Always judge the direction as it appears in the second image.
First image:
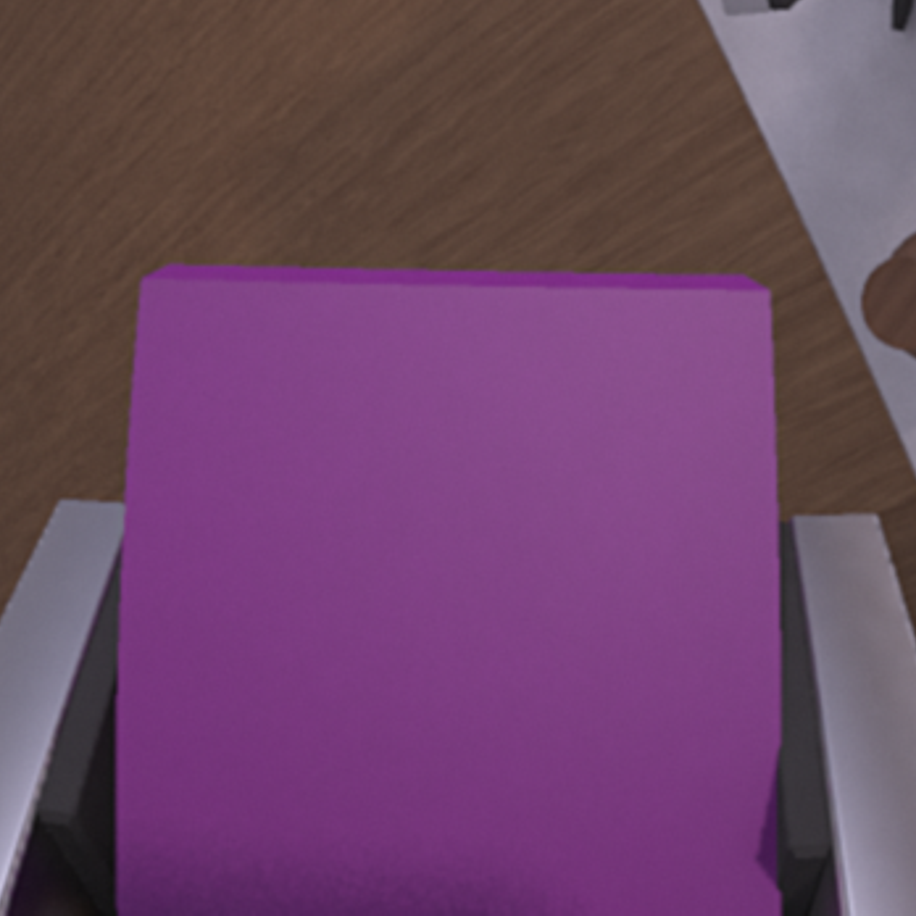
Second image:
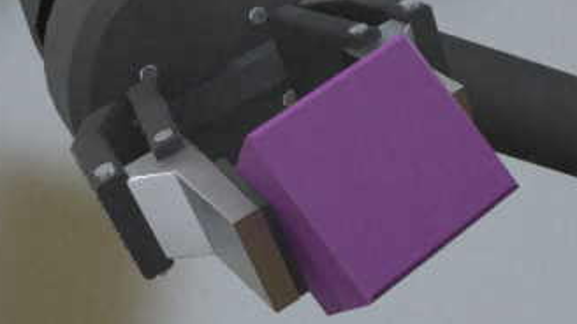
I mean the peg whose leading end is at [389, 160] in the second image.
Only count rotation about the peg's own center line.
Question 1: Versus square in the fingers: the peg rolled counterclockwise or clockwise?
counterclockwise
